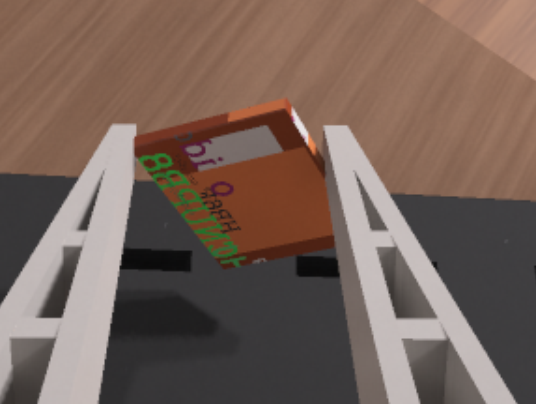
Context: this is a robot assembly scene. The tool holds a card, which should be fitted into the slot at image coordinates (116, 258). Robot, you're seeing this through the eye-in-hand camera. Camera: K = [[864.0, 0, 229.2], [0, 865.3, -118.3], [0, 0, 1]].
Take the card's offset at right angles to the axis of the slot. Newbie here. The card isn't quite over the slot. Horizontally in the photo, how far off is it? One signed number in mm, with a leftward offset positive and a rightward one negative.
-27.2 mm
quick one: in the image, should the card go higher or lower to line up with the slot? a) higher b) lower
a
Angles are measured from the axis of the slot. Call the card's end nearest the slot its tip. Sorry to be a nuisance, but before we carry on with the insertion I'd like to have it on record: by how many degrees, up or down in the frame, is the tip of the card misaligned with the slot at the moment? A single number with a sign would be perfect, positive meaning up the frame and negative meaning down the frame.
-21°
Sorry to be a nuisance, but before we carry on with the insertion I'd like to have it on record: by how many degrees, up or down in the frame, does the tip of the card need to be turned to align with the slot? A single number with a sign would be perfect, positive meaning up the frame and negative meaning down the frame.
+21°
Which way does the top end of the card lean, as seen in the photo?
Left
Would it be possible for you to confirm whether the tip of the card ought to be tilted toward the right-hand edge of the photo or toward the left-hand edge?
It ought to be tilted toward the left-hand edge.
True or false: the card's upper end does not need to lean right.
false
